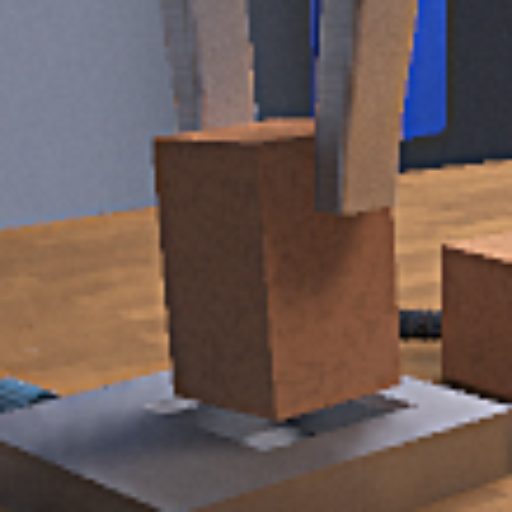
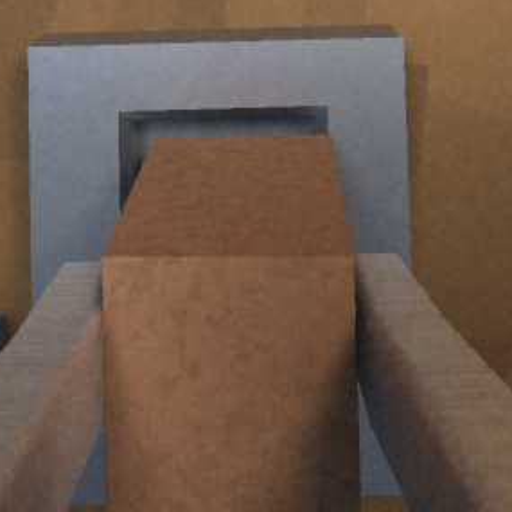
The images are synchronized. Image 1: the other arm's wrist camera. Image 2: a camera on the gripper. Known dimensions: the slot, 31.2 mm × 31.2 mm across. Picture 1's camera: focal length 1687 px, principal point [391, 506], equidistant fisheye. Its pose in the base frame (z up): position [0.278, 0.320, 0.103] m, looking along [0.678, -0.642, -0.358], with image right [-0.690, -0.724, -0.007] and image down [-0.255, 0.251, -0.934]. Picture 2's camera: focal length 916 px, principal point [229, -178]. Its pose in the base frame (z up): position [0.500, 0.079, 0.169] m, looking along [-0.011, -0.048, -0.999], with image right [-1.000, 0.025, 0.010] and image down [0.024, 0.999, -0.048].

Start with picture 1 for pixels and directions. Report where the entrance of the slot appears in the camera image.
[277, 405]
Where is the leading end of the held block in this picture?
[287, 390]
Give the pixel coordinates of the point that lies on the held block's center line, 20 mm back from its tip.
[279, 279]
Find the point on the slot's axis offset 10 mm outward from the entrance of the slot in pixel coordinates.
[276, 351]
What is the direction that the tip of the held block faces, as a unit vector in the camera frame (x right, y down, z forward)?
[0.05, 0.95, 0.32]
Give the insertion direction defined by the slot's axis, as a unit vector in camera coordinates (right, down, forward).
[0.01, 0.93, 0.36]
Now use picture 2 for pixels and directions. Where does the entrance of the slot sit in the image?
[225, 215]
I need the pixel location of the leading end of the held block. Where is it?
[244, 224]
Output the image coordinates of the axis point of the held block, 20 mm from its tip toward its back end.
[239, 280]
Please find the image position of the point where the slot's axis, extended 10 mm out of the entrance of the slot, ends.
[225, 239]
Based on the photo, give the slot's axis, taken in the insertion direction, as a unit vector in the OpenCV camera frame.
[-0.01, 0.05, 1.00]
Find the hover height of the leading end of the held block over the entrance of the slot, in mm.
3.5
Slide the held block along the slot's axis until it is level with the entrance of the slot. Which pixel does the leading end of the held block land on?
[244, 216]
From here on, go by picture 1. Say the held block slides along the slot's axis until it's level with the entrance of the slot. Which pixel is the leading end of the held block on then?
[287, 409]
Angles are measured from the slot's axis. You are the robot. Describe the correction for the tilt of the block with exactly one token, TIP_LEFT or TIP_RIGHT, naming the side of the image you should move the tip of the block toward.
TIP_LEFT
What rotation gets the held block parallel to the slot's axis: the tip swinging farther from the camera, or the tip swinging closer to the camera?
Farther
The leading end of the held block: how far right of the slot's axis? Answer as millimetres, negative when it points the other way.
1.7
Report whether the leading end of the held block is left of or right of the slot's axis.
Right
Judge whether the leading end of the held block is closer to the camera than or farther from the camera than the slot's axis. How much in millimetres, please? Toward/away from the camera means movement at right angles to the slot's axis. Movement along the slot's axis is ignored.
2.7 mm closer
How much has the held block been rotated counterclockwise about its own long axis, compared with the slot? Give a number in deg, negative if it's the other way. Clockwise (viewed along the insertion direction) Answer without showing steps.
0.0
